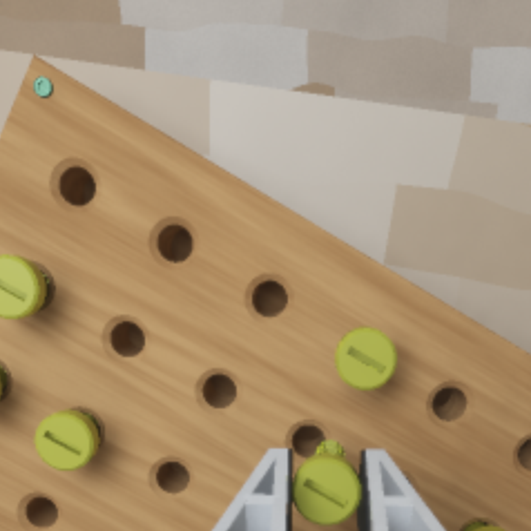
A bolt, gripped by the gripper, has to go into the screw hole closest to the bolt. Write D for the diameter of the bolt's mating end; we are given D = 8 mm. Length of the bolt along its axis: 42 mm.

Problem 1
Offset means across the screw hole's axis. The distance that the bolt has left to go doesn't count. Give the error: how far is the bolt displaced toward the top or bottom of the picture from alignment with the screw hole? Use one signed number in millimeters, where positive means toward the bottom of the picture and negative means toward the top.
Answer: +2 mm

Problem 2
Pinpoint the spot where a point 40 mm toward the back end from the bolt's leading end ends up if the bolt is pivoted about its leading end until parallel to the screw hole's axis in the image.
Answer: (336, 495)

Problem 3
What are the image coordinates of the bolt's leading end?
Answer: (330, 454)

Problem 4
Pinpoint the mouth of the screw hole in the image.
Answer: (308, 442)

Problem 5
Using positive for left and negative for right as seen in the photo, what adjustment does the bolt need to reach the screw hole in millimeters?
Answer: +6 mm

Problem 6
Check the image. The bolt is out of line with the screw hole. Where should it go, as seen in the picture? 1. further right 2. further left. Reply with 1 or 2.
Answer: 2

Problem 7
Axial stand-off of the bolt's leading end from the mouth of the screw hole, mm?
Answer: Unclear from nearly end-on: about 0 to 22 mm. A look from the side would help.

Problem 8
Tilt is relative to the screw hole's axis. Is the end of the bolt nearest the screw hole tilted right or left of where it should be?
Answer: right

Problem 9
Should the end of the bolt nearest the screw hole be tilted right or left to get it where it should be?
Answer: left

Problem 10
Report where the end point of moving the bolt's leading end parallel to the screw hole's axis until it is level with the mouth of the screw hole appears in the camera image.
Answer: (329, 448)
